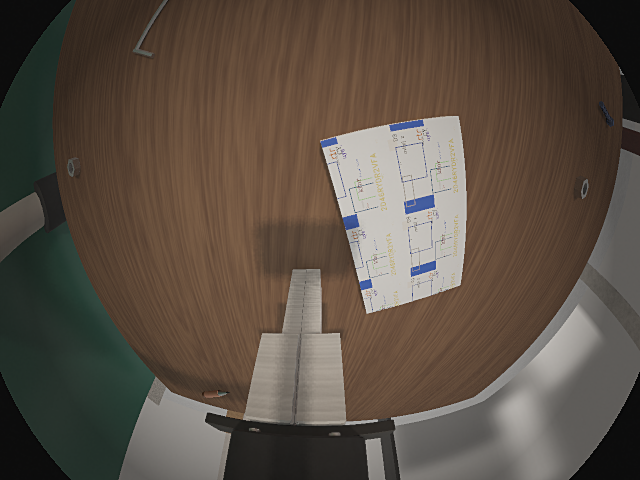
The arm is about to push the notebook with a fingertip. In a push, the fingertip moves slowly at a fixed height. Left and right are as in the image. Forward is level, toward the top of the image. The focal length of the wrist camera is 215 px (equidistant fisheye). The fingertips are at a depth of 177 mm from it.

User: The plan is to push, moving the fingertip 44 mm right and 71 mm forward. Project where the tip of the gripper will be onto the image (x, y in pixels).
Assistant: (368, 197)

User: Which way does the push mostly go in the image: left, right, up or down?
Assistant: up

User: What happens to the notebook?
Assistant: It slides, and turns clockwise by about 20° (seen from above).
